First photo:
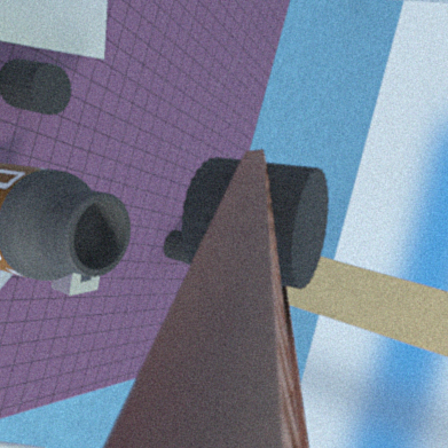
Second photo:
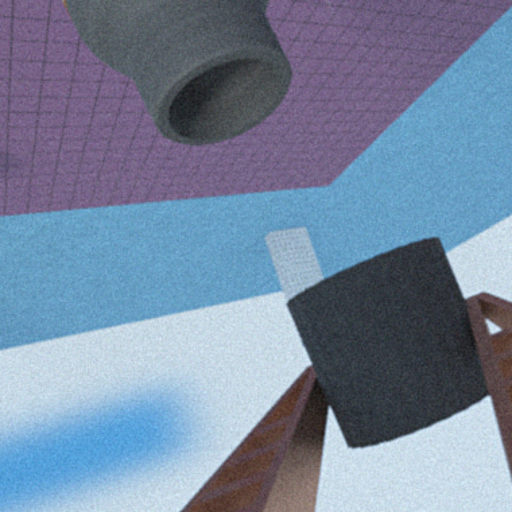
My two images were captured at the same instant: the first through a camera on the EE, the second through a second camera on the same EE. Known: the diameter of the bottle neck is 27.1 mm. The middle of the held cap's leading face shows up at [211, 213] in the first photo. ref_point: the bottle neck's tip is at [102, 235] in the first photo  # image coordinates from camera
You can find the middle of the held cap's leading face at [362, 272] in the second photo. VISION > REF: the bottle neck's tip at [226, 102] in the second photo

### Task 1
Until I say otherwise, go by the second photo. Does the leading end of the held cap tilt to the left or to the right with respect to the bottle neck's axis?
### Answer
Right
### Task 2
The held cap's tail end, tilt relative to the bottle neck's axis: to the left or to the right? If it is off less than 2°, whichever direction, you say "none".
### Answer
Left
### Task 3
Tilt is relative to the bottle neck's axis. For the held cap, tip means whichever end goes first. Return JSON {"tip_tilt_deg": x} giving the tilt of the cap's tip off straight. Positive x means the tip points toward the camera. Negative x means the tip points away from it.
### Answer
{"tip_tilt_deg": 5}
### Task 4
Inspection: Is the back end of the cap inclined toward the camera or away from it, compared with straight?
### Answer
The back end is inclined 5° away from the camera.
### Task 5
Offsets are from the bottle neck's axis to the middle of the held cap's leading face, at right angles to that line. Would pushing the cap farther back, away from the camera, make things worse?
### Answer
Yes
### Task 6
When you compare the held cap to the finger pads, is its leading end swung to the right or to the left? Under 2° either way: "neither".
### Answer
neither
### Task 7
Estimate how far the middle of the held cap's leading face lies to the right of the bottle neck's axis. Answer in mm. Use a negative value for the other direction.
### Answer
+9
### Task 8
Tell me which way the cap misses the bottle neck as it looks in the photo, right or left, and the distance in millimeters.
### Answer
Right, 9 millimeters
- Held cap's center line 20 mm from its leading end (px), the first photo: [276, 223]
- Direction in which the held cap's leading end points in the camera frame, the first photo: [-0.92, -0.15, 0.35]
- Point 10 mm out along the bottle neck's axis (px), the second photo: [250, 150]
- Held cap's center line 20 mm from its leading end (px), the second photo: [402, 366]
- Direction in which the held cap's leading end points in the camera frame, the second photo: [-0.39, -0.92, -0.04]
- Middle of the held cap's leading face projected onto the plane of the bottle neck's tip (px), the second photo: [278, 102]
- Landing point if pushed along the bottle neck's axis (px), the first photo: [112, 198]
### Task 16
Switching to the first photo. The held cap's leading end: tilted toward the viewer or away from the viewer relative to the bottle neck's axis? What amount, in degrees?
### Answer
Toward, 6°
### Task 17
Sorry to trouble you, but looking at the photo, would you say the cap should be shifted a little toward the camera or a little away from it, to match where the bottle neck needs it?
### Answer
toward
